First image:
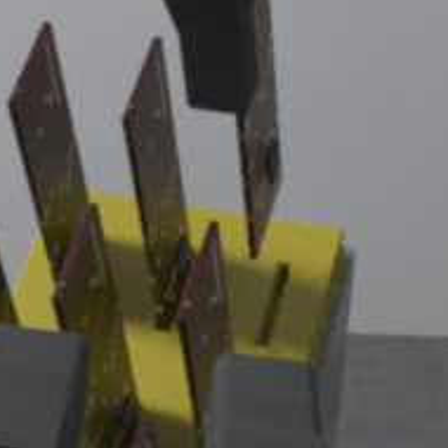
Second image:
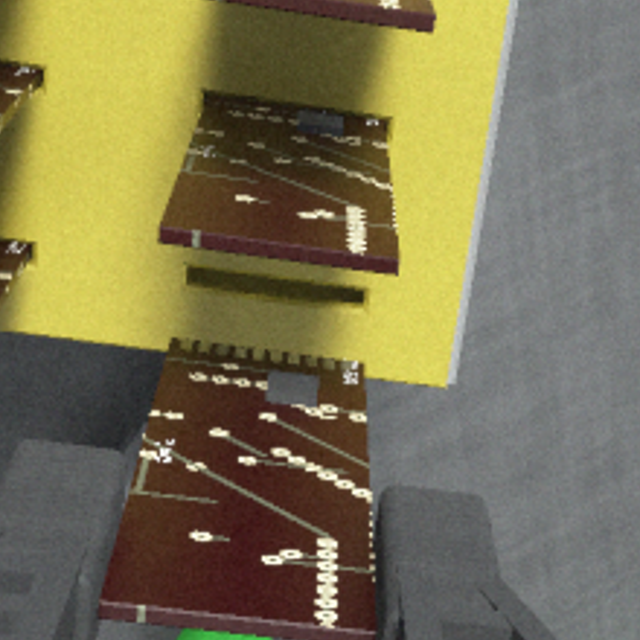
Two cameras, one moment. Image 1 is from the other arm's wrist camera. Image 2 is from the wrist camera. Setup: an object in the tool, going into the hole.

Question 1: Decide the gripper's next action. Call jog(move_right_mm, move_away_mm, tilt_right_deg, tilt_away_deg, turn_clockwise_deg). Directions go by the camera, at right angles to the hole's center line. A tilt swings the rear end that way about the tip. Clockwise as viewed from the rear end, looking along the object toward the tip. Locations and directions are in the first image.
jog(0.1, 0.0, 0, 0, 0)
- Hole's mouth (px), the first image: (273, 302)
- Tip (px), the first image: (266, 218)
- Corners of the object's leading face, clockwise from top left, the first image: (274, 177), (282, 179), (257, 260), (249, 259)
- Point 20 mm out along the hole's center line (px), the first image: (268, 241)
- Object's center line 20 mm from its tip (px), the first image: (260, 147)
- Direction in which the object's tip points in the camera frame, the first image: [0.02, 0.55, 0.83]
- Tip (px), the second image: (267, 356)
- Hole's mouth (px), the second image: (275, 289)
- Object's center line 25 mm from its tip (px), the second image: (259, 435)
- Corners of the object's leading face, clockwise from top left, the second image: (171, 336), (364, 361), (362, 375), (170, 350)
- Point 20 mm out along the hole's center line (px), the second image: (269, 337)
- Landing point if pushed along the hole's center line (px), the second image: (275, 288)
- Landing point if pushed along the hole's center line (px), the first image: (273, 302)
